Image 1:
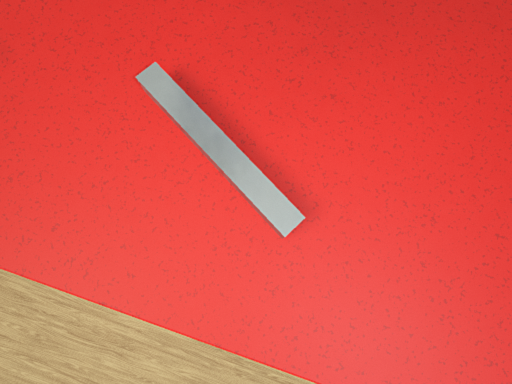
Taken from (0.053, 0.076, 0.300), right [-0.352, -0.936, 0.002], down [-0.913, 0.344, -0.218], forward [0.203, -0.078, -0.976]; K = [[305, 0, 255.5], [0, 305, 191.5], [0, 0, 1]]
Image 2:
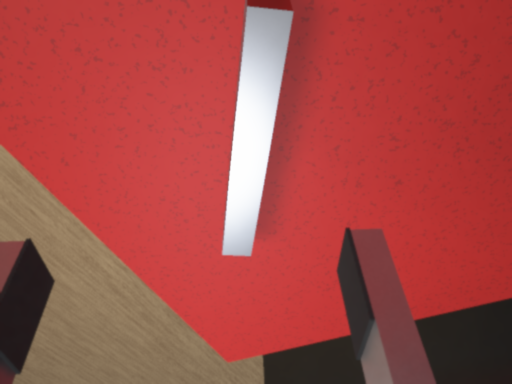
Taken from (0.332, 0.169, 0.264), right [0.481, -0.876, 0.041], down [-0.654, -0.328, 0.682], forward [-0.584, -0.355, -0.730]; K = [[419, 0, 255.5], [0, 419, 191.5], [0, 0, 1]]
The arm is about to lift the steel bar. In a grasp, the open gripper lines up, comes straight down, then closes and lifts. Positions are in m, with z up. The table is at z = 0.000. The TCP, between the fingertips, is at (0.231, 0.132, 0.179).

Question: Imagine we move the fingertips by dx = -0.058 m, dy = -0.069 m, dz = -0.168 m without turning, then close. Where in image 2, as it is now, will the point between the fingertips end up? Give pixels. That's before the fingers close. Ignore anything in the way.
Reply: (263, 147)

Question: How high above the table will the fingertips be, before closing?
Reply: 0.011 m

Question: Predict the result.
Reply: It's held firmly, and lifts cleanly.
